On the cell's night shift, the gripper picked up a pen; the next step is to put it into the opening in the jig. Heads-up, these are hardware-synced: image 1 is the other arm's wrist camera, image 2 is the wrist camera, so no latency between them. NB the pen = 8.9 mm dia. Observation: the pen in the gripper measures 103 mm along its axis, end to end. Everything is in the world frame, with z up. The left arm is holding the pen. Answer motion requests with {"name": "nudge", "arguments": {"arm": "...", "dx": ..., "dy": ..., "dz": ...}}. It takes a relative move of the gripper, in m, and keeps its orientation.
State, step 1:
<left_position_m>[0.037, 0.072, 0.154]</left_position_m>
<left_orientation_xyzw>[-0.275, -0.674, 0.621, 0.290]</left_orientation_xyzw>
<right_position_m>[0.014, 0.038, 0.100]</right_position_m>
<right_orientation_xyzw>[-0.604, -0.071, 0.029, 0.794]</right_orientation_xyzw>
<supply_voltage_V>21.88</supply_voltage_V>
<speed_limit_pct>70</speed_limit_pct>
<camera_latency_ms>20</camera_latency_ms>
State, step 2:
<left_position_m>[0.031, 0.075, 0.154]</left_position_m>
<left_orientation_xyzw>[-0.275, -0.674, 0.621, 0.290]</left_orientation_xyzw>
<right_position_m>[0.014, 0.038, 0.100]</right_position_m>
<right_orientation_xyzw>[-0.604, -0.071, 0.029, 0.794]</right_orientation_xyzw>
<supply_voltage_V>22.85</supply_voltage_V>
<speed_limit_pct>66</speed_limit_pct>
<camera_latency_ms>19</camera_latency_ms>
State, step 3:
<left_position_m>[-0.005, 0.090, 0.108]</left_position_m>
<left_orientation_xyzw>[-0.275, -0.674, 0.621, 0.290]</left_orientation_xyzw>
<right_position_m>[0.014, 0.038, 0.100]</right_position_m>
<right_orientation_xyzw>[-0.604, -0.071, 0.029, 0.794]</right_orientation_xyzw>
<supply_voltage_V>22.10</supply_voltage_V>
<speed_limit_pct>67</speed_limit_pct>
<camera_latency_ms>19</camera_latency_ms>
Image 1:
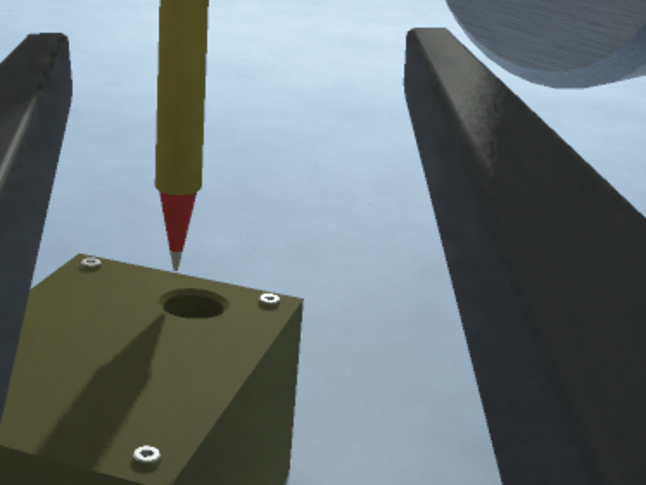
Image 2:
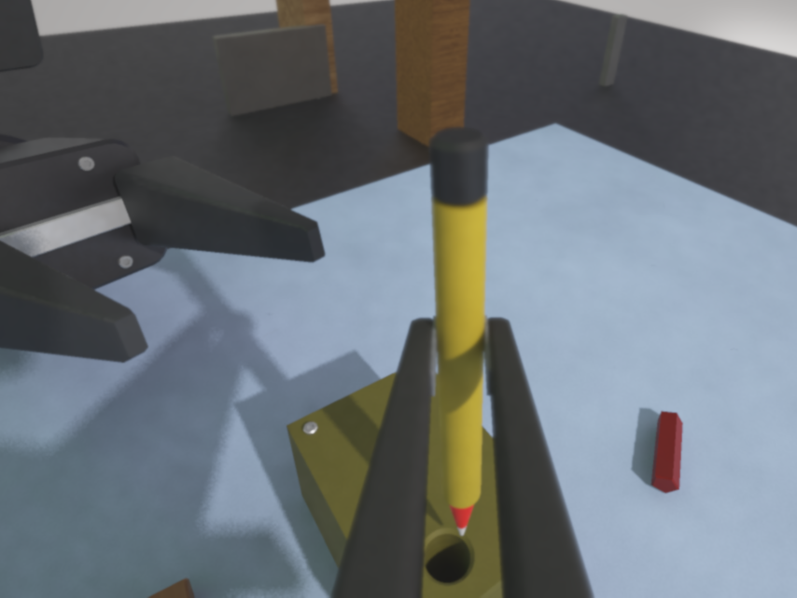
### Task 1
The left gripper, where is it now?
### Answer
[-0.005, 0.090, 0.108]

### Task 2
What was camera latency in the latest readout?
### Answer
19 ms

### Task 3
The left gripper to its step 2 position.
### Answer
{"name": "nudge", "arguments": {"arm": "left", "dx": 0.036, "dy": -0.015, "dz": 0.046}}
